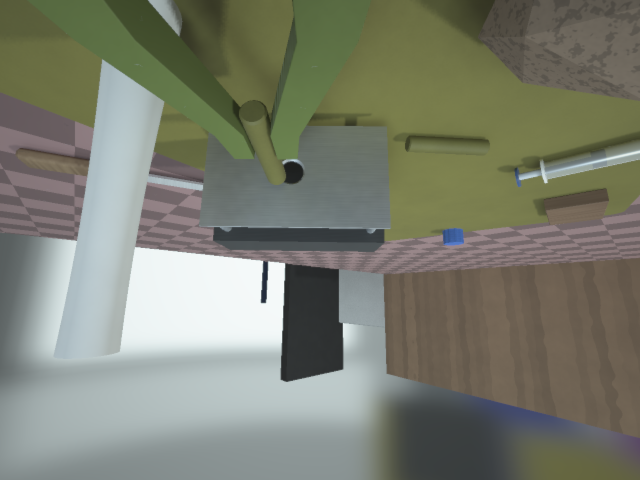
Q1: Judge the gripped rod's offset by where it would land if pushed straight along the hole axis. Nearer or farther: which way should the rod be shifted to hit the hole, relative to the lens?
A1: Farther
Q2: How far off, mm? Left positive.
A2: 7.8 mm
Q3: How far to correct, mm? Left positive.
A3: -7.8 mm
